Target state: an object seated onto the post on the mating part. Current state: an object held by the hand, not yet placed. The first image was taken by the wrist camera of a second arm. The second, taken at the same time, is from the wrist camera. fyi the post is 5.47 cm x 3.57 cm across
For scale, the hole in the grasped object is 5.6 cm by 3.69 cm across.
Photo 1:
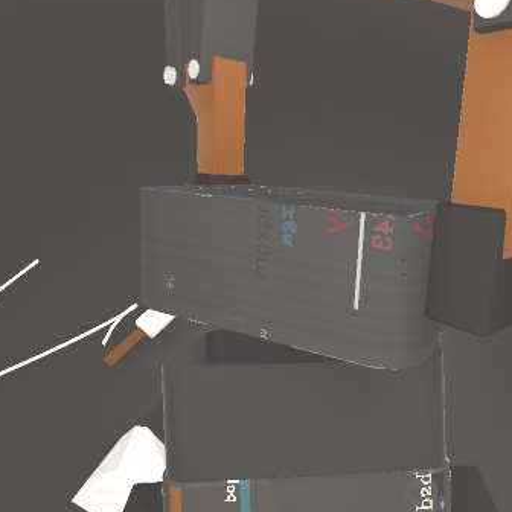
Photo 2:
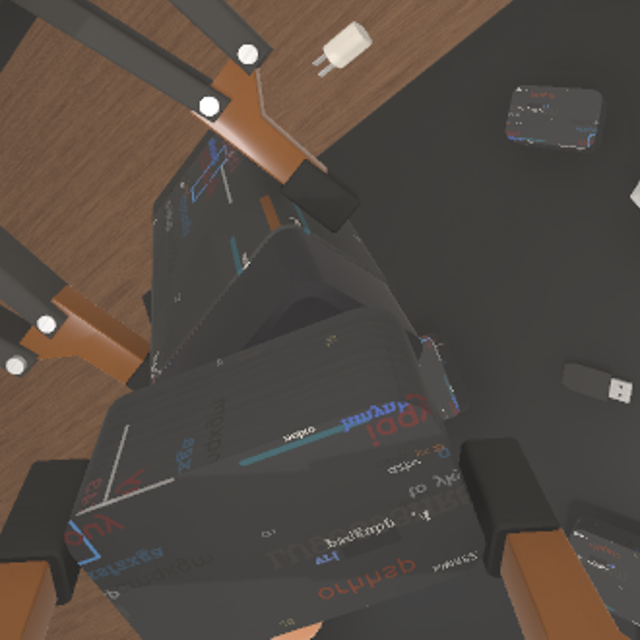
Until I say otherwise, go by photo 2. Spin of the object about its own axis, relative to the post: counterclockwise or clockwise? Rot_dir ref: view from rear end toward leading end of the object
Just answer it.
clockwise

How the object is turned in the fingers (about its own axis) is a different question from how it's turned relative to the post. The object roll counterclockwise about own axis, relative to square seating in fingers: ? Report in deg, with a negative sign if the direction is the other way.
+22

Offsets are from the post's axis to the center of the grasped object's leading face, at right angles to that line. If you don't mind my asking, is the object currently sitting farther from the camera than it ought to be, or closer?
closer

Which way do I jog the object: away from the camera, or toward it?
away

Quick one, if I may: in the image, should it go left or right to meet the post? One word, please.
right

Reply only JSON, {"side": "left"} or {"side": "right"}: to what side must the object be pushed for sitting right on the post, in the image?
{"side": "right"}

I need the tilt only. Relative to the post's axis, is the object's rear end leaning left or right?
left

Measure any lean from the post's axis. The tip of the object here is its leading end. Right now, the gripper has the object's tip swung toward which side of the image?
Right

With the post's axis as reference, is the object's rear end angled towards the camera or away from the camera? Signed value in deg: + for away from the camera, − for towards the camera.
-4

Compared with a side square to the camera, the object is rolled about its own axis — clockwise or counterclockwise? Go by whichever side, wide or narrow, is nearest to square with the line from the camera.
counterclockwise
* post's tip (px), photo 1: (303, 340)
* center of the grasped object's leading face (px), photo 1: (302, 306)
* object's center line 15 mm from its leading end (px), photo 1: (306, 237)
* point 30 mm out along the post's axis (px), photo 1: (299, 205)
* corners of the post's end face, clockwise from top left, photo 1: (153, 369), (197, 328), (406, 320), (450, 356)
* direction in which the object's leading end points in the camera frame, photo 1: [-0.06, 0.98, 0.18]
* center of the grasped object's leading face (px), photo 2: (280, 429)
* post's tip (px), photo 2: (290, 405)
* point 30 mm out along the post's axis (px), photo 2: (327, 541)
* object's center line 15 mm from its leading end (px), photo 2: (281, 497)
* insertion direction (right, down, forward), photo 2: [-0.23, -0.39, 0.89]
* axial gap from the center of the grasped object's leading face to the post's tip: 8.3 mm
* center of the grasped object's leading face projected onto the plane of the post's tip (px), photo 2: (272, 397)
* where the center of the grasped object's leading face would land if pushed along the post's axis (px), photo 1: (304, 345)

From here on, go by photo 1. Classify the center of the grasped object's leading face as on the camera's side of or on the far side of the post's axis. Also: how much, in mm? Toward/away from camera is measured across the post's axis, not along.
4.8 mm to the camera's side
